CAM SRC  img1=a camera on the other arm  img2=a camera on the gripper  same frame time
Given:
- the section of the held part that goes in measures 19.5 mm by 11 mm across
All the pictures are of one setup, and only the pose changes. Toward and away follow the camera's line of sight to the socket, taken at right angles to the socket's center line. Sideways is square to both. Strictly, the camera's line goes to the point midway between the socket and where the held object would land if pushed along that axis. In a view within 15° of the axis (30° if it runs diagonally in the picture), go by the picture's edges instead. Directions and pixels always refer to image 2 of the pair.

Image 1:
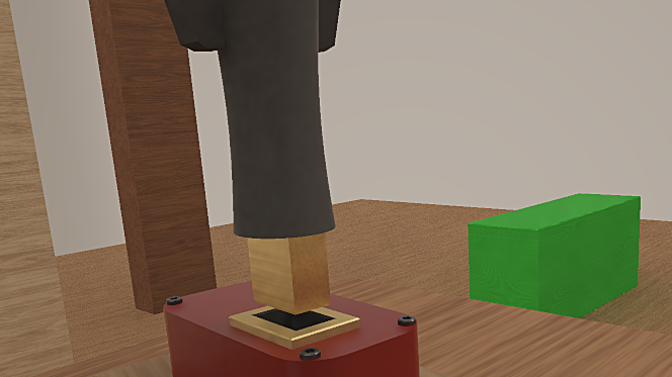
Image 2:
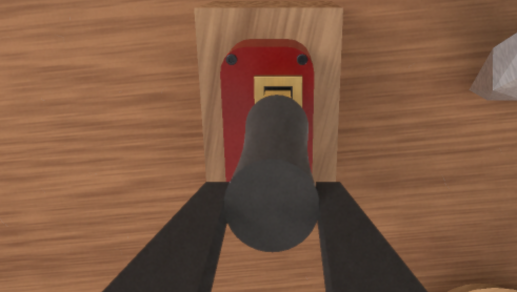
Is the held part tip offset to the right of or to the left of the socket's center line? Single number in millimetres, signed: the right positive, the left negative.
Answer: 0
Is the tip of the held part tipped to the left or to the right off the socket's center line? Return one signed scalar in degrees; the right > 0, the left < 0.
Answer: 0
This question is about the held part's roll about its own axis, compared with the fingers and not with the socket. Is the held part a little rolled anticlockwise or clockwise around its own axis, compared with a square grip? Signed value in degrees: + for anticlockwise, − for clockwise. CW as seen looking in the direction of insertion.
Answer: 0

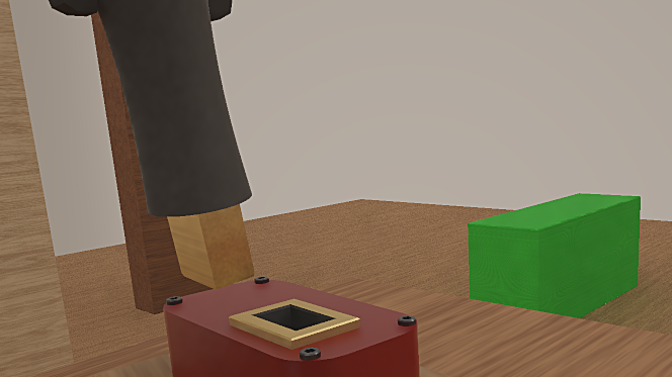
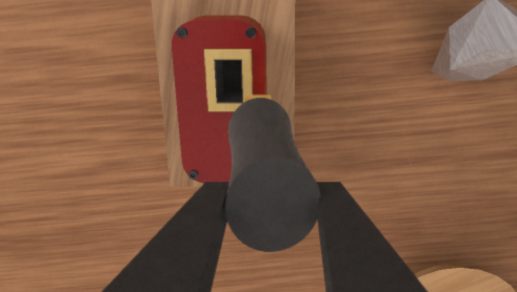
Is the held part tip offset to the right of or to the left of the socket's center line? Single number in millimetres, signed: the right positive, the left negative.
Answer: 17
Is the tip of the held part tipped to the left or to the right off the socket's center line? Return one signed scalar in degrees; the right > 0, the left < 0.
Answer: -6
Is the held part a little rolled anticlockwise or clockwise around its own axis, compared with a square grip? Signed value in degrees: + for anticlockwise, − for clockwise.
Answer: -2

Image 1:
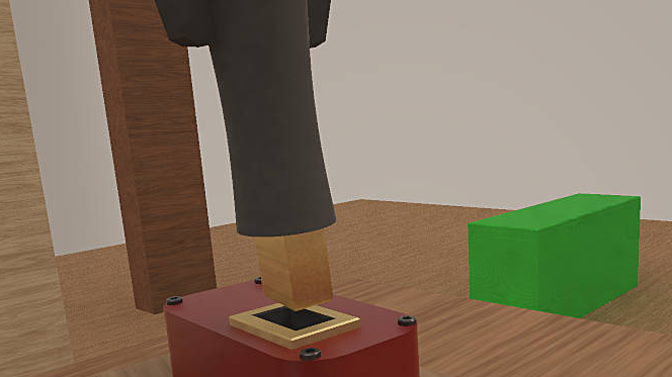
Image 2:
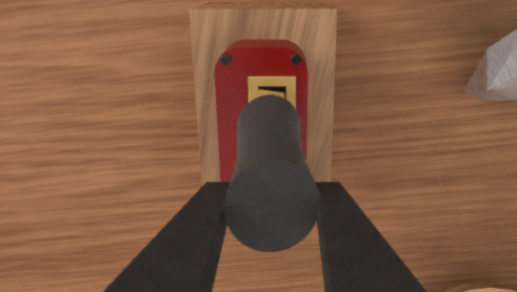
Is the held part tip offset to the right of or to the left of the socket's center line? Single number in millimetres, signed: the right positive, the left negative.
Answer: -2
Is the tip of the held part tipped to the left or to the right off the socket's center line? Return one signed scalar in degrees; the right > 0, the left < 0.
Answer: -4
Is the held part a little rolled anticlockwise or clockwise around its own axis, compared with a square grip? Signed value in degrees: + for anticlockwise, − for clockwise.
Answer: -9

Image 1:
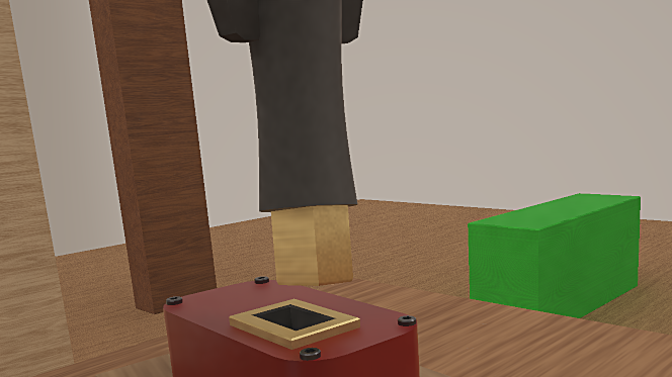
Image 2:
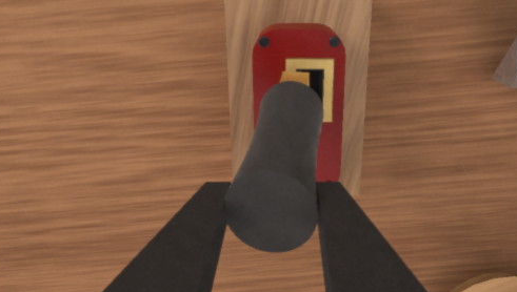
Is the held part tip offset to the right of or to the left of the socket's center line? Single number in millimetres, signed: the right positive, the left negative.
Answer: -6
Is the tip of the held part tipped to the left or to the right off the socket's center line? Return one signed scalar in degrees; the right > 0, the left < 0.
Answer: 7
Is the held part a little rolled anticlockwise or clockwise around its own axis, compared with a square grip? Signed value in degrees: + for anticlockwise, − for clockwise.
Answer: 0

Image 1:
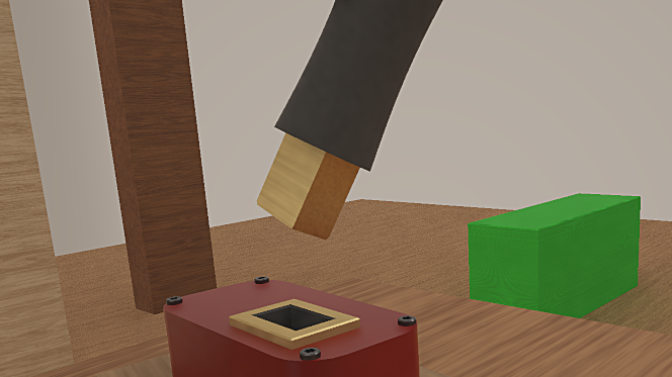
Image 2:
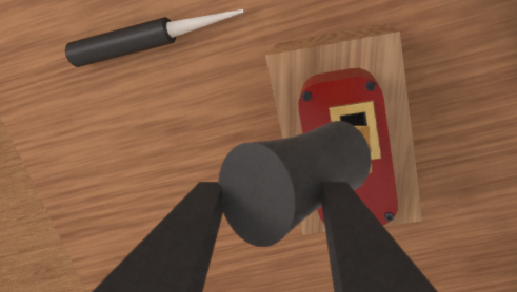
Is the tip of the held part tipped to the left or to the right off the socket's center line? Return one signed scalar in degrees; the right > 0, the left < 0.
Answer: 23
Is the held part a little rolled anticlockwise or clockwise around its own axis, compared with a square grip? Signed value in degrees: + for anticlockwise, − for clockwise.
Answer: 4
